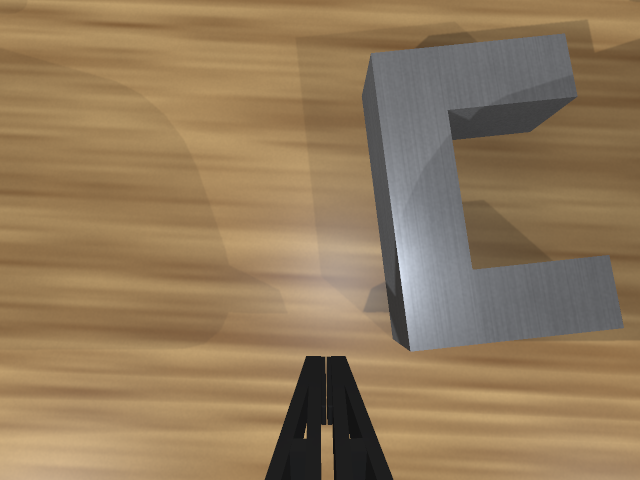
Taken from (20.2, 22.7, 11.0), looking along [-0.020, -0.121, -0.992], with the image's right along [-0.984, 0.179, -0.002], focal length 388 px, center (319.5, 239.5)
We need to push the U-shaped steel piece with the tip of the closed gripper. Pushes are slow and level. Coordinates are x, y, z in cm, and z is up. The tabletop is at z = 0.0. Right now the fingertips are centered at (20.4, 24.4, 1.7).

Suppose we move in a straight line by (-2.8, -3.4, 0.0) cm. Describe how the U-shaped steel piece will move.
It slides along with almost no turn.
